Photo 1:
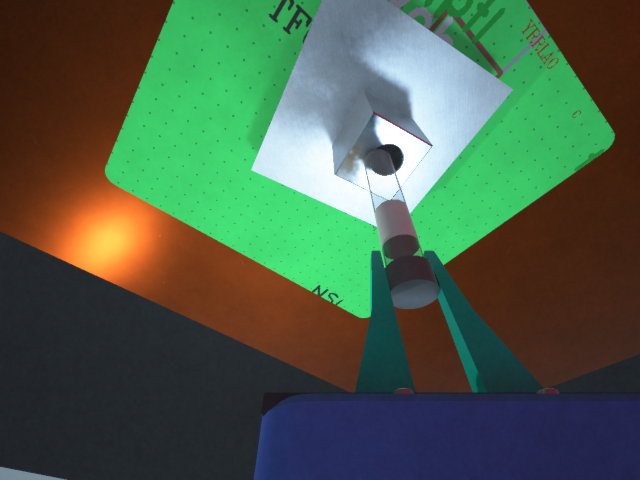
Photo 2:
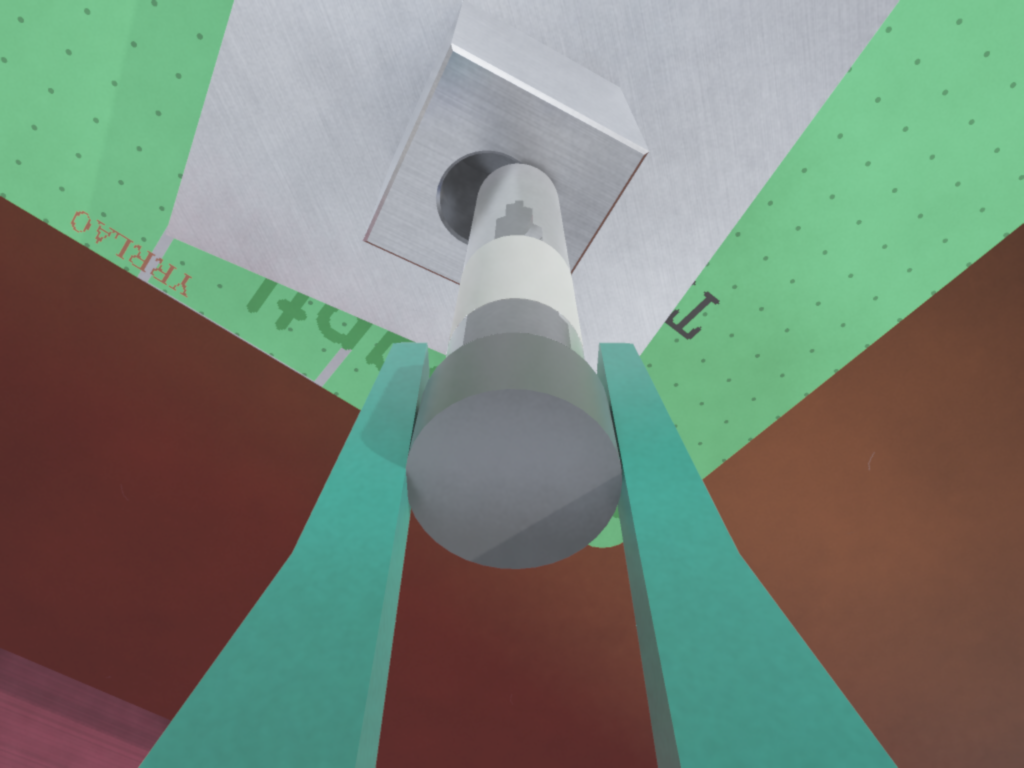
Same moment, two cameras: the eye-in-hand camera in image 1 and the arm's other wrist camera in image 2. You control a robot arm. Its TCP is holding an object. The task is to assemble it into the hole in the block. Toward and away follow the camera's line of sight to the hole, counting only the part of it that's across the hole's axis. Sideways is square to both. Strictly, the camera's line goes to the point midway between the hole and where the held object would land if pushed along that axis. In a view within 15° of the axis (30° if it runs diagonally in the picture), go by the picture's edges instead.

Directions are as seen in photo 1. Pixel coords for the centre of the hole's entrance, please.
(386, 160)
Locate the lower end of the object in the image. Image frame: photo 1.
(377, 160)
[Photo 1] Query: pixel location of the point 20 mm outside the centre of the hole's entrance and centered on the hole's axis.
(392, 174)
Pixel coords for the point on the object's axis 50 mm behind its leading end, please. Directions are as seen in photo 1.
(391, 213)
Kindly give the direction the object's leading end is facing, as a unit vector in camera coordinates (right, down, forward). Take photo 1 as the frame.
[-0.02, -0.71, 0.71]
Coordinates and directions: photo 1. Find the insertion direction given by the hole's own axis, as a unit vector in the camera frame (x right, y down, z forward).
[0.00, -0.62, 0.79]
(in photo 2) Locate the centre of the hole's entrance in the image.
(487, 201)
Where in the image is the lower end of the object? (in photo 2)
(517, 204)
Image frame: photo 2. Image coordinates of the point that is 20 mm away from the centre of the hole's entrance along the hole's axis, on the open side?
(485, 242)
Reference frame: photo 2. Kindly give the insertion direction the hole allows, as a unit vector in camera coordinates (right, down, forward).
[0.00, -0.57, 0.82]
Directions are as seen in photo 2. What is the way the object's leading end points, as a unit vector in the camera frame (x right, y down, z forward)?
[0.02, -0.46, 0.89]
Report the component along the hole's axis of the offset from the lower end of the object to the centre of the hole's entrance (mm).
1 mm
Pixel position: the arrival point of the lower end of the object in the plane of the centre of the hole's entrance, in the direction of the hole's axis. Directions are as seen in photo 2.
(517, 202)
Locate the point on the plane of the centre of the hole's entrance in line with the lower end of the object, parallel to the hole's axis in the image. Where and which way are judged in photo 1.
(376, 160)
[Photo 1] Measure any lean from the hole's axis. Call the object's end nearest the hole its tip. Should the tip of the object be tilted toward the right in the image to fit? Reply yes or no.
no
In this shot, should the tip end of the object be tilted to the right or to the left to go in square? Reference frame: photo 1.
It should be tilted to the left.
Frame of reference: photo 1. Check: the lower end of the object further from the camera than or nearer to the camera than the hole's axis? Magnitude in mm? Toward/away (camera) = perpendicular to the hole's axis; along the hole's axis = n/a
Nearer, 3 mm
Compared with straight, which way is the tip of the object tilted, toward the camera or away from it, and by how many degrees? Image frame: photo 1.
Toward the camera, 7°
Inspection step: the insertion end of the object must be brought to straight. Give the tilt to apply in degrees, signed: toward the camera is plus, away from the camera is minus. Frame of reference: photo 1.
-7°
